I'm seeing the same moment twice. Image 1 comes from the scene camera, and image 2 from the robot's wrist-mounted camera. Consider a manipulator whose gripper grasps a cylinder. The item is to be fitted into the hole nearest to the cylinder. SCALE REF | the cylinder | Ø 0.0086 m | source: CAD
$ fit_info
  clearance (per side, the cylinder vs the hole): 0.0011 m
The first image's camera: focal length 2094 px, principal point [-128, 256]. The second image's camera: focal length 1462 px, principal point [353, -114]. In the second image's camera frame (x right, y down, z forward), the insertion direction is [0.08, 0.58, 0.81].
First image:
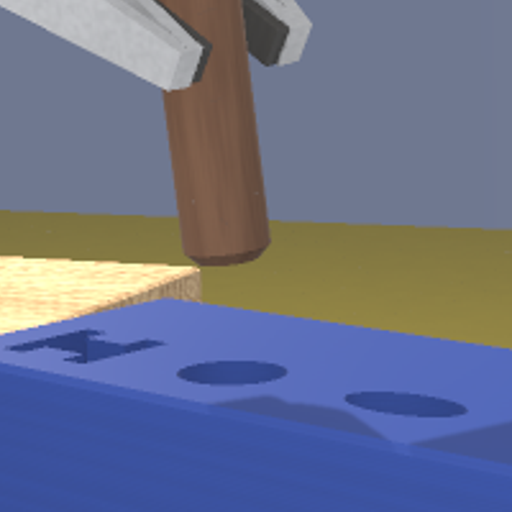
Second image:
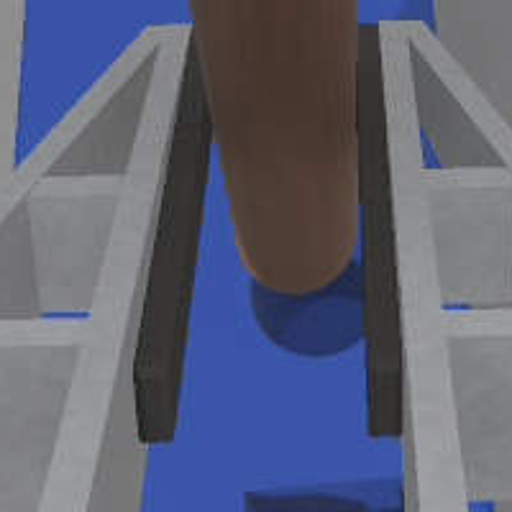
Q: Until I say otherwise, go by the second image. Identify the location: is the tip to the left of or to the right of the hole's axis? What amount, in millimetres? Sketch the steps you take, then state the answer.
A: Tip at [296, 240], hole at [318, 288]
Gap along the axis ≈ 11.2 mm
Pushed straight in, it lands at [311, 295]
Its miss has a component of 8.3 px to the left
Scale that way ≈ 12.72 px/mm
Offset = 8.3 / 12.72 = 0.7 mm
=> left, 0.7 mm
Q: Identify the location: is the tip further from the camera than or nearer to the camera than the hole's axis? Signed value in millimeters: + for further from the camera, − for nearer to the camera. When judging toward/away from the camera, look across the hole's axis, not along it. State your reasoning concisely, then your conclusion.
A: The second image: tip at [296, 240], hole at [318, 288]
The first image: tip at [228, 259], hole at [232, 372]
Let g be the gap along the axis, d the offset away from the second image's camera, and s the offset to the right in the second image
s ≈ -0.7 mm
In the second image it looks 3.7 mm out along the axis: 0.36 g + 0.93 d + 0.01 s = 3.7
In the first image it looks 11.1 mm out along the axis: 0.98 g - 0.12 d - 0.19 s = 11.1
Solving: g = 11.2 mm, d = -0.3 mm
=> -0.3
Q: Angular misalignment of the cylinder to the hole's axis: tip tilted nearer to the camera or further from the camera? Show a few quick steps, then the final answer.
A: Tip at [296, 240]
30 mm back along its center line: [279, 57]
If it were straight, that would be at [238, 33]
The difference has a component of 32.5 px nearer to the camera
At about 15.47 px/mm, that's 32.5 / 15.47 = 2.1 mm
Its rear end leans asin(2.1 / 30) = 4° that way, so its tip points further from the camera
=> further
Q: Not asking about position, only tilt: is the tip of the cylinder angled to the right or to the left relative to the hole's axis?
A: left
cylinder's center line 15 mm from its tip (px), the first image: [209, 109]
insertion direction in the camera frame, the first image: [0.06, 0.99, 0.16]
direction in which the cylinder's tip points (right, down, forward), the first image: [0.15, 0.98, 0.16]
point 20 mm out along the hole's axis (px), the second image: [290, 182]
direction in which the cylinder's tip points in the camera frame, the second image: [0.00, 0.54, 0.84]
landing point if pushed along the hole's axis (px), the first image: [231, 370]
